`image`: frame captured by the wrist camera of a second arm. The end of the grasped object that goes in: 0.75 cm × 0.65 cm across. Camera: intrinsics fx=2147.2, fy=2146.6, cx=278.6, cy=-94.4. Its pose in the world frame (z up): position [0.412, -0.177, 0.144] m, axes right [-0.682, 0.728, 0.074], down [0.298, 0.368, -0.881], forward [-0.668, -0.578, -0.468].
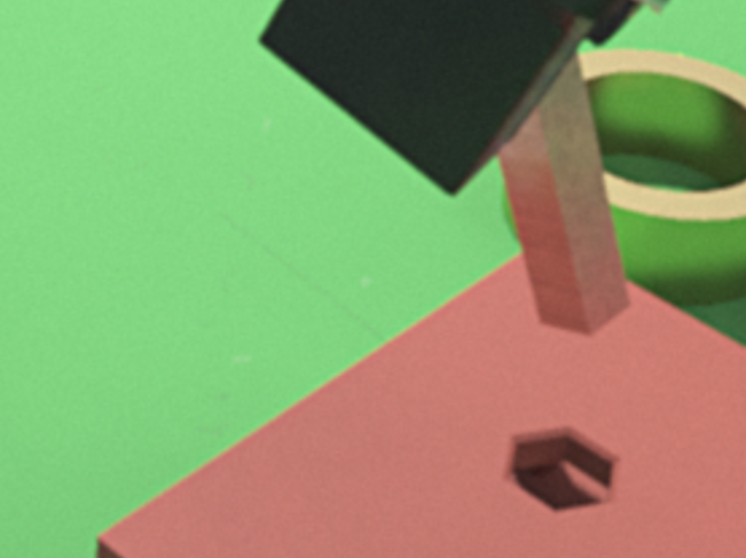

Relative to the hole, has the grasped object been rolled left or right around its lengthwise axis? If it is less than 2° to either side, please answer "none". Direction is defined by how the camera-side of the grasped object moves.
right
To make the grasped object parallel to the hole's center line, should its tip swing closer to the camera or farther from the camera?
closer
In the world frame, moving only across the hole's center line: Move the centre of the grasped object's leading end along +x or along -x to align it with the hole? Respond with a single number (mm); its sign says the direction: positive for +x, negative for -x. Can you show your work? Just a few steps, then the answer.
Move right ≈ 0.8 mm, along [-0.50, 0.87, 0.00]
Move farther from the camera ≈ 0.8 mm, along [-0.87, -0.50, 0.00]
x: 0.8 × -0.5 + 0.8 × -0.87 = -1.1 mm
So: -1.1
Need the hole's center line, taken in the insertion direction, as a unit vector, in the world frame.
[0.00, 0.00, -1.00]
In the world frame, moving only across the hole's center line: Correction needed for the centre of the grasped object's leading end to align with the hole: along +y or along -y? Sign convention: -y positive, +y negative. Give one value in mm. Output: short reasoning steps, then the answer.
Move right ≈ 0.8 mm, along [-0.50, 0.87, 0.00]
Move farther from the camera ≈ 0.8 mm, along [-0.87, -0.50, 0.00]
y: 0.8 × 0.87 + 0.8 × -0.5 = 0.3 mm
So: -0.3
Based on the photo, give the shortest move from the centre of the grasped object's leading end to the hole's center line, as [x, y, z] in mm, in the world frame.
[-1.1, 0.3, 0.0]
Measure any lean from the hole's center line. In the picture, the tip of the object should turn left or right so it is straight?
left
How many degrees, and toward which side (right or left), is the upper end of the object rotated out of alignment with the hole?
13° to the left
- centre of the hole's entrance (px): [562, 468]
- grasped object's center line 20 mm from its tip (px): [539, 118]
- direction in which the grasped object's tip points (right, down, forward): [0.23, 0.70, 0.68]
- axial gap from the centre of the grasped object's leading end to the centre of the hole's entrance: 16.6 mm
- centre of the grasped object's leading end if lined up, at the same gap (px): [593, 291]
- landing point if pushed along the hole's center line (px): [550, 472]
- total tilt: 24°
